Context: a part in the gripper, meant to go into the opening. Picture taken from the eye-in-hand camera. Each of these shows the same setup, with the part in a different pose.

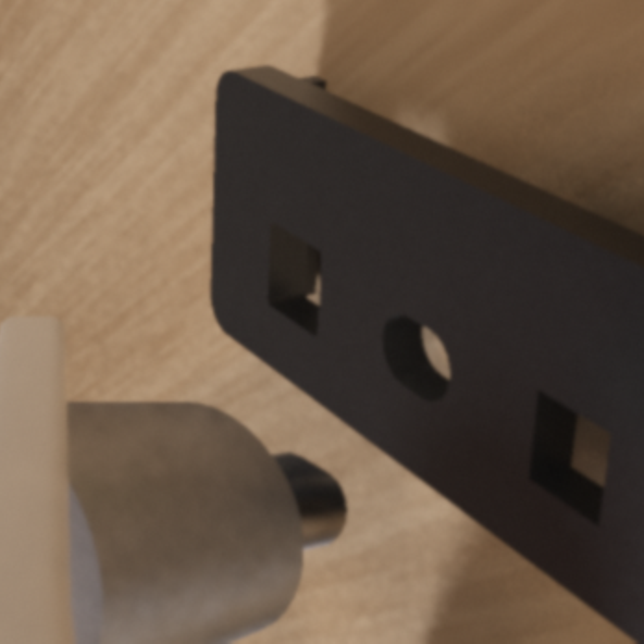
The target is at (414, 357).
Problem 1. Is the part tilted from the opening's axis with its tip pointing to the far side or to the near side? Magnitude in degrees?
17.1° to the far side
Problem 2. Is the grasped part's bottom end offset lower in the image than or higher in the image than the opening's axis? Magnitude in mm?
13 mm lower
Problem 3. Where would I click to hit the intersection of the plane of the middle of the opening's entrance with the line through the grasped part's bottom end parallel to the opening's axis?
(470, 452)
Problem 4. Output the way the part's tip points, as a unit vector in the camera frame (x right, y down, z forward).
[0.77, -0.01, 0.64]

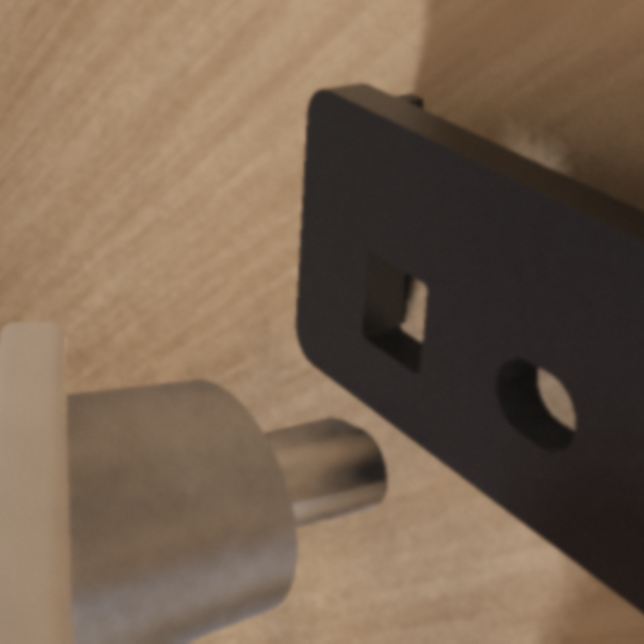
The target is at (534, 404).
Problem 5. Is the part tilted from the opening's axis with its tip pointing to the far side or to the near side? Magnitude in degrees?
1.1° to the near side
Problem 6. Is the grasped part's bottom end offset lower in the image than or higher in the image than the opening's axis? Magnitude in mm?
1 mm lower
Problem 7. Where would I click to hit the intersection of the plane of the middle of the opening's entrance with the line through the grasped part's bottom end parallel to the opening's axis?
(551, 409)
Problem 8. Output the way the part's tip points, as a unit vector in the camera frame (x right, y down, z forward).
[0.91, -0.15, 0.38]

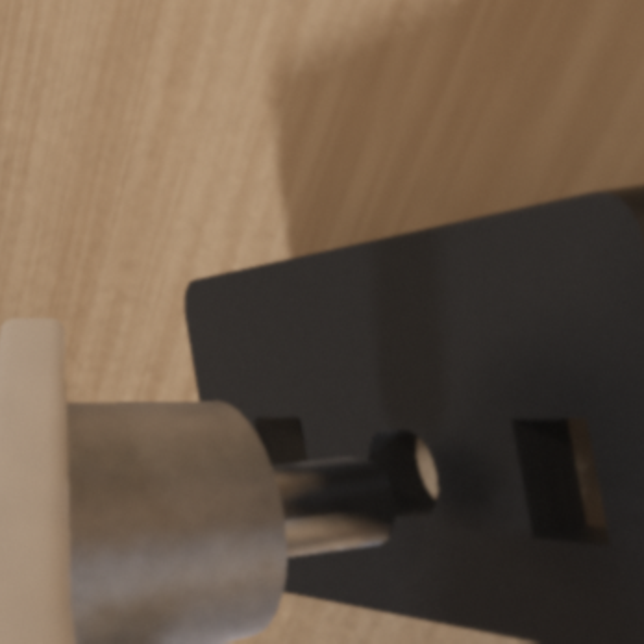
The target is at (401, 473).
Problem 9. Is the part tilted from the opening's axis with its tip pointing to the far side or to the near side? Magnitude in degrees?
2.4° to the near side
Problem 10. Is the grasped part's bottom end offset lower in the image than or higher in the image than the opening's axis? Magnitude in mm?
2 mm lower
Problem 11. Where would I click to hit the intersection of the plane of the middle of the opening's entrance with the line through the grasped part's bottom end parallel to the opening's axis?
(413, 489)
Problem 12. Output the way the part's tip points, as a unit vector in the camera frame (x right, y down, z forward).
[0.95, -0.06, 0.30]

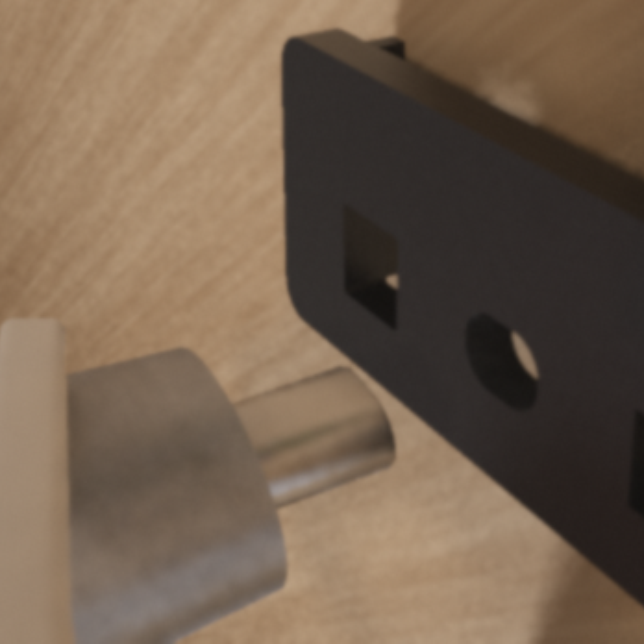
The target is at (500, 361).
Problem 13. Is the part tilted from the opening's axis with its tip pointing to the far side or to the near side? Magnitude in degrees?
7.5° to the near side
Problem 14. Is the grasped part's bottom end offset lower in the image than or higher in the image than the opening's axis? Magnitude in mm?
2 mm lower
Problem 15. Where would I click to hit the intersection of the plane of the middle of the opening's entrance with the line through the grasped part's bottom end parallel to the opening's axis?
(532, 368)
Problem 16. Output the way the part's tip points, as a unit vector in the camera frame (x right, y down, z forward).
[0.93, -0.30, 0.20]

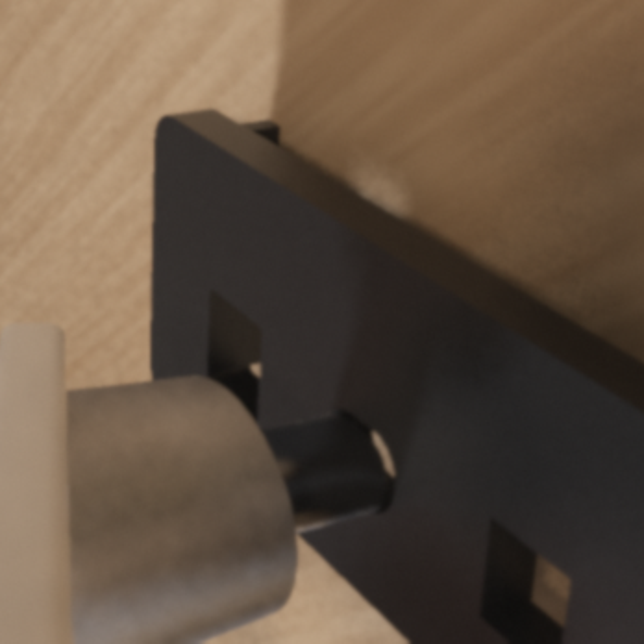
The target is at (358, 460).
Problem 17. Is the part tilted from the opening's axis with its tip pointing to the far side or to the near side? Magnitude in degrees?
0.0°
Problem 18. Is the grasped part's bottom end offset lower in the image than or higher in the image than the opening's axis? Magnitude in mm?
0 mm
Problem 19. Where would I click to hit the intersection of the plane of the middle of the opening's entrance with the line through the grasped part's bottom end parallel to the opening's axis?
(358, 460)
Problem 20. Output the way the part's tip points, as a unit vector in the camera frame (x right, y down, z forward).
[0.91, -0.15, 0.38]

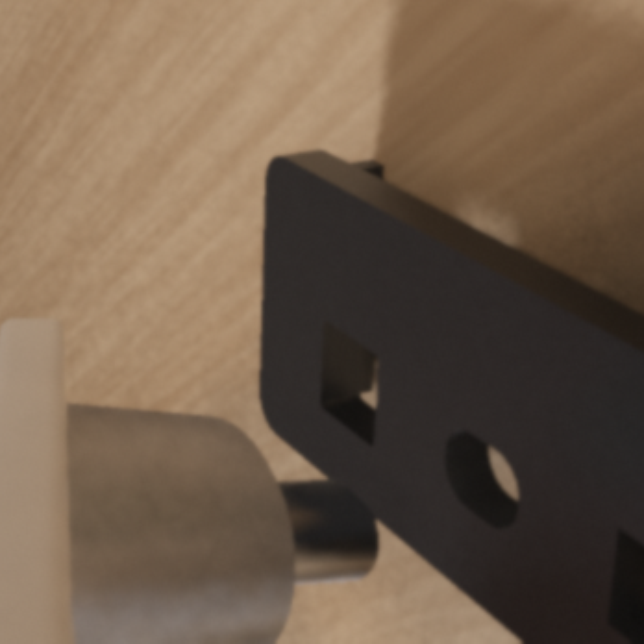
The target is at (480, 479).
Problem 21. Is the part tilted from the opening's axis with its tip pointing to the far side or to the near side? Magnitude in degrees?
7.0° to the far side
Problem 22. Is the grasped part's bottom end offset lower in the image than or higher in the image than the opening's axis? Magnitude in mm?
2 mm lower
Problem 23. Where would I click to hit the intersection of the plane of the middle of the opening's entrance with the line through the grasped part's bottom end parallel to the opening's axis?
(485, 492)
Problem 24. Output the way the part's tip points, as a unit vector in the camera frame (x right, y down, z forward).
[0.90, 0.05, 0.44]

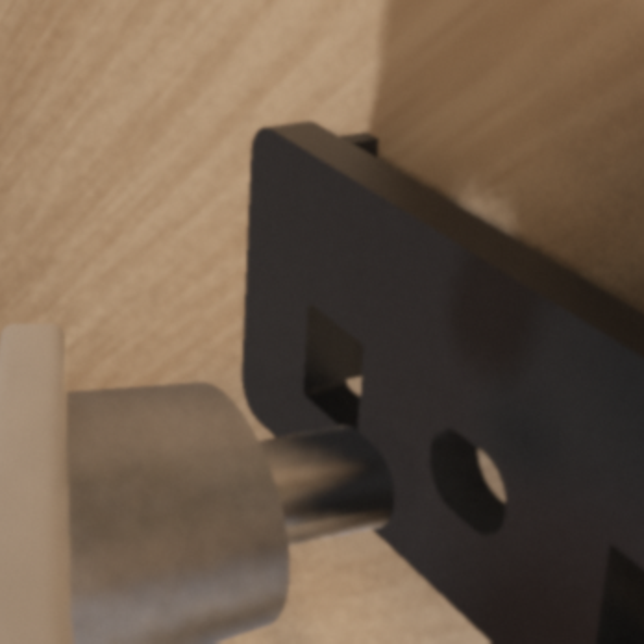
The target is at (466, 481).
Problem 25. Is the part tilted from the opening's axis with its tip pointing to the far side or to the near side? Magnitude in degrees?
2.6° to the near side
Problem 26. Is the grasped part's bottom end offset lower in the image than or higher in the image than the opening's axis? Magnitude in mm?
3 mm higher
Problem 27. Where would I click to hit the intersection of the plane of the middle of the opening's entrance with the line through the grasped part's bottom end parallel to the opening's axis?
(444, 456)
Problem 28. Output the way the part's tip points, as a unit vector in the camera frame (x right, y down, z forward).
[0.94, -0.12, 0.31]

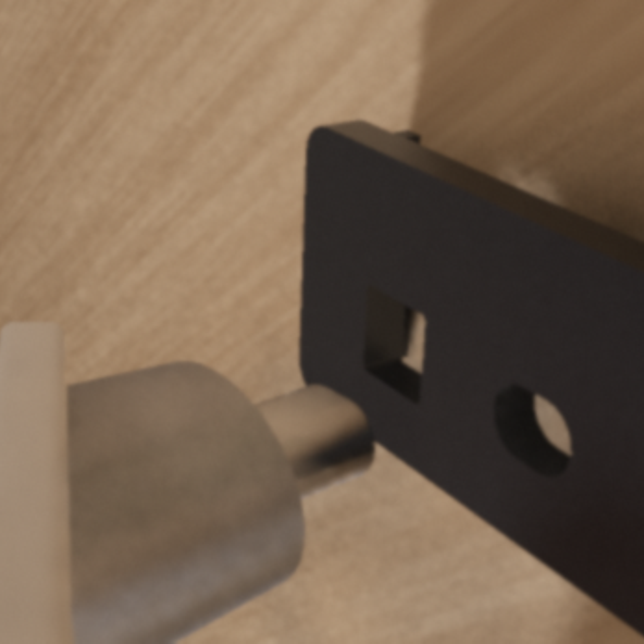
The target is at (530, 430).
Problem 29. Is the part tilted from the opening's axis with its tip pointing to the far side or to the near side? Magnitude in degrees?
3.4° to the far side
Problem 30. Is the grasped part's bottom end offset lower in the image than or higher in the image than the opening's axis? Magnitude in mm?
6 mm higher
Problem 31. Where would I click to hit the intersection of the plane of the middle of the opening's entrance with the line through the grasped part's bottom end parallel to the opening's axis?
(537, 379)
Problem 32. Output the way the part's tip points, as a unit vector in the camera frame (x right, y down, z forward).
[0.86, -0.23, 0.46]
